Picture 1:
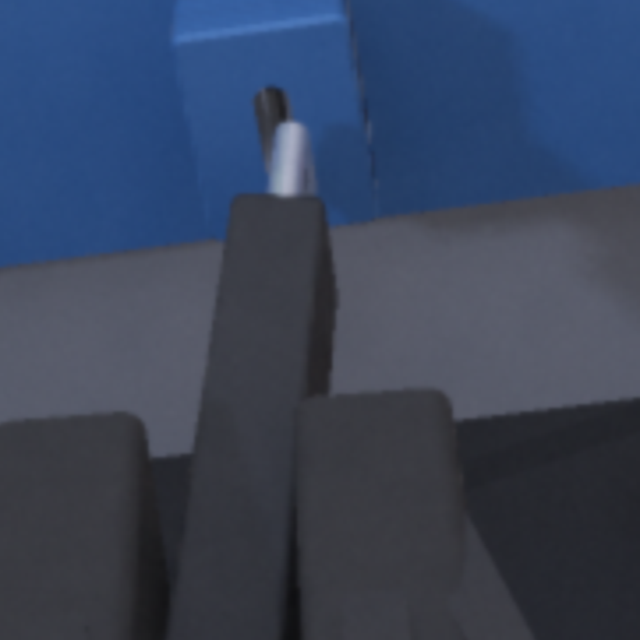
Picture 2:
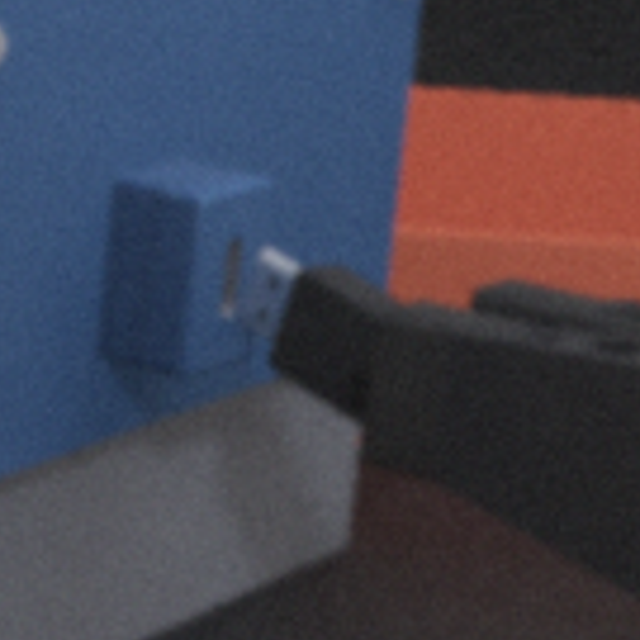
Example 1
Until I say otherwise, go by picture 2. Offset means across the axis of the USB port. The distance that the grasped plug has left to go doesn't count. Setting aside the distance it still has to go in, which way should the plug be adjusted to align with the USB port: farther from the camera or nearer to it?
Nearer
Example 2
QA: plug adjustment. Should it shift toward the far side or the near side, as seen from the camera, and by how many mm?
Near side, 1.4 mm
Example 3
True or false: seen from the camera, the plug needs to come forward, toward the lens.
True
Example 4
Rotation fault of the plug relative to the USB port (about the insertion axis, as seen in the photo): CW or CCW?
CW
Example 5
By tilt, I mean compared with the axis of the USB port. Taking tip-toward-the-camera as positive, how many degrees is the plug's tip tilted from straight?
-6 degrees
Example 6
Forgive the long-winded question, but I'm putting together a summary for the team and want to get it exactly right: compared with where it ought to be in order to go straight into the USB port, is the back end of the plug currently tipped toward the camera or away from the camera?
Toward
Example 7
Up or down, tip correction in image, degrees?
Down 14°
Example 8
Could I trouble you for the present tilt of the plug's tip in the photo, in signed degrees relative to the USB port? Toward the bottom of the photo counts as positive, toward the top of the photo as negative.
-14°
